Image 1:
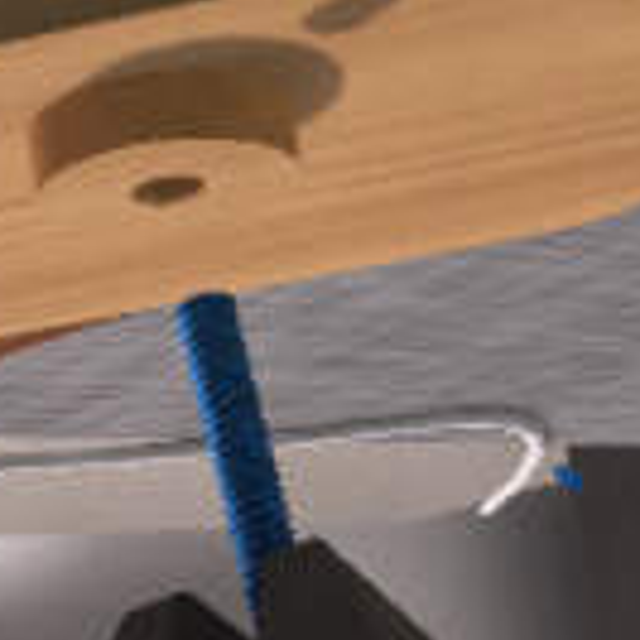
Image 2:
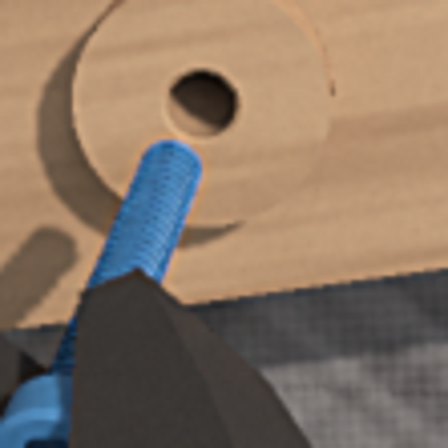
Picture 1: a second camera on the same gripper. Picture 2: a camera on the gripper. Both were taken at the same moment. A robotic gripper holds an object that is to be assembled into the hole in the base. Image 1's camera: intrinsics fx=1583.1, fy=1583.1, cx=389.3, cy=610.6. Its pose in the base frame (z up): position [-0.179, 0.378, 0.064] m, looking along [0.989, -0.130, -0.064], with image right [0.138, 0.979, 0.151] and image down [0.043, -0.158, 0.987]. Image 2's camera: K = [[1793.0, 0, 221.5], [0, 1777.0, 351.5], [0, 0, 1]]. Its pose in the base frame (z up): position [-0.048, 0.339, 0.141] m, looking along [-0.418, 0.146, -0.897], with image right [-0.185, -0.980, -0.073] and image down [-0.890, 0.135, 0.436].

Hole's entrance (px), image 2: (200, 107)

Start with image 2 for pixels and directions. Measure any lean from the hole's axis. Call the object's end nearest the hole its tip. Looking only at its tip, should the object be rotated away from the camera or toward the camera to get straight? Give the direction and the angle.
Away from the camera, 10°
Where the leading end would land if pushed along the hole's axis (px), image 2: (184, 125)

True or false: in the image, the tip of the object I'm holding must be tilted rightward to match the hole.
False

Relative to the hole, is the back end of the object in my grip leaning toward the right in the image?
No
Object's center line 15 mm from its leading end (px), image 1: (261, 527)
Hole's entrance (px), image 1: (171, 191)
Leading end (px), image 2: (172, 165)
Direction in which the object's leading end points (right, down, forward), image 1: [-0.25, -0.94, 0.21]
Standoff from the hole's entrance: 8 mm
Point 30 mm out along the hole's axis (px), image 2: (151, 290)
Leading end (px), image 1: (204, 304)
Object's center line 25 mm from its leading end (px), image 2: (77, 401)

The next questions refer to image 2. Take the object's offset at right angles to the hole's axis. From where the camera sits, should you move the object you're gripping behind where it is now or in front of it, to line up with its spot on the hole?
In front

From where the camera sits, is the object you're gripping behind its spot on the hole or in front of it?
Behind
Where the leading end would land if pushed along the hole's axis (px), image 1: (186, 182)
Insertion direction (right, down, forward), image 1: [-0.15, -0.99, 0.06]

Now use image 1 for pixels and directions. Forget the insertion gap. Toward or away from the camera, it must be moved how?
Away from the camera

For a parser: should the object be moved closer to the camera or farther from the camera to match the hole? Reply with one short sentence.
It should be moved farther from the camera.
